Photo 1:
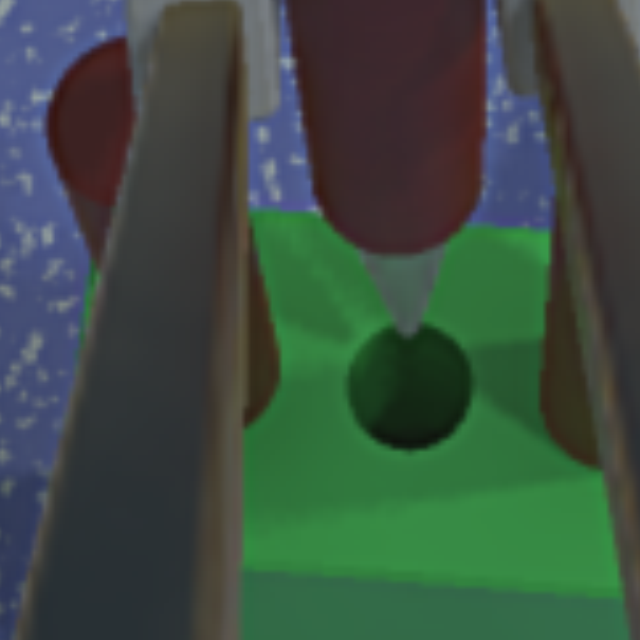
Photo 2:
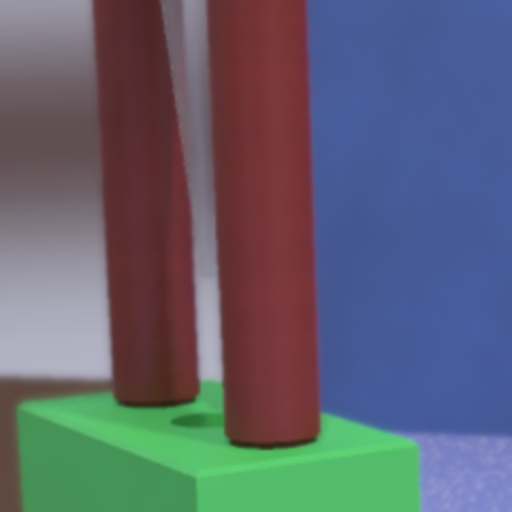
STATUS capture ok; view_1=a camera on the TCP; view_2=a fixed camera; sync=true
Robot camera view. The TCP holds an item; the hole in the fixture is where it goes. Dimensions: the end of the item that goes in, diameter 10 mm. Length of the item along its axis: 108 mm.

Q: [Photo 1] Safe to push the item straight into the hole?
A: Yes. It's lined up and straight, so slide it straight in.
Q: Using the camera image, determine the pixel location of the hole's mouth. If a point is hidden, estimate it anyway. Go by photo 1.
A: (410, 385)
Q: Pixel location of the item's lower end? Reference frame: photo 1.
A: (408, 323)
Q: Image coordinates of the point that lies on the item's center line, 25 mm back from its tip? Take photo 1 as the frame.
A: (401, 233)
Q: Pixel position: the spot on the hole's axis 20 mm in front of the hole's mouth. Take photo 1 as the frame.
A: (405, 325)
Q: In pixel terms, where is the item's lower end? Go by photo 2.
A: (208, 275)
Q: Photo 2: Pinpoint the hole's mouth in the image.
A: (212, 420)
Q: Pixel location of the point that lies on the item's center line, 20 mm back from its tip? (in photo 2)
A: (202, 121)
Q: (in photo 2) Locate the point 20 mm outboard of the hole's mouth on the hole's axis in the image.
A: (205, 270)
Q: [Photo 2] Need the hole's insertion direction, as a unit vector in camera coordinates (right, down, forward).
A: [0.03, 0.97, 0.22]
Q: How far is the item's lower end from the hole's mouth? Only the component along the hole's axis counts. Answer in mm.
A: 19.3 mm
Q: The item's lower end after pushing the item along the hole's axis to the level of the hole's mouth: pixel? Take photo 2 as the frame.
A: (214, 420)
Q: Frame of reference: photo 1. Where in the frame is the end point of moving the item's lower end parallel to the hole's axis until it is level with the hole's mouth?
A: (412, 382)
